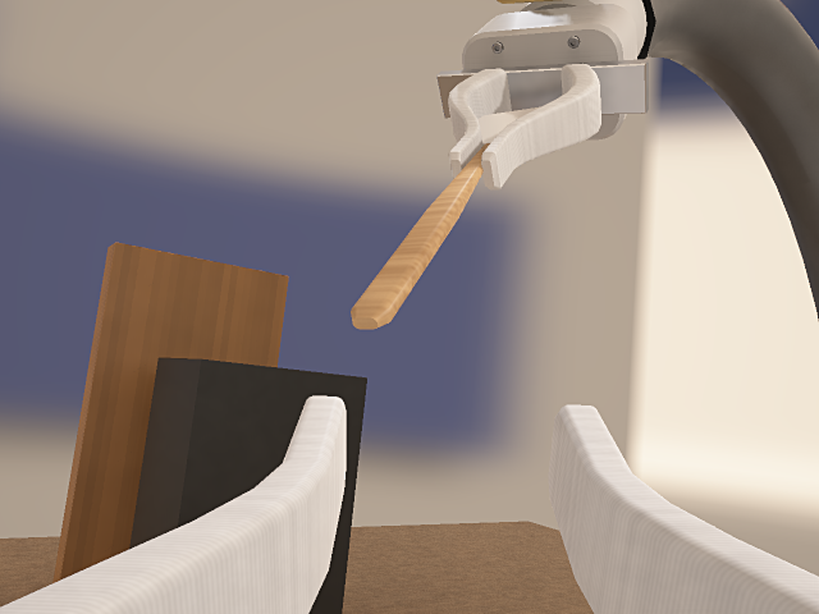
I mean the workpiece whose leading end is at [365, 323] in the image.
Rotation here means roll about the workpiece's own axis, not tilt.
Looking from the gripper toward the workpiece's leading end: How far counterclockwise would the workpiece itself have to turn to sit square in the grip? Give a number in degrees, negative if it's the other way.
+5
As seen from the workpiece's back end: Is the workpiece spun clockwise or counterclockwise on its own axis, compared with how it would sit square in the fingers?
clockwise
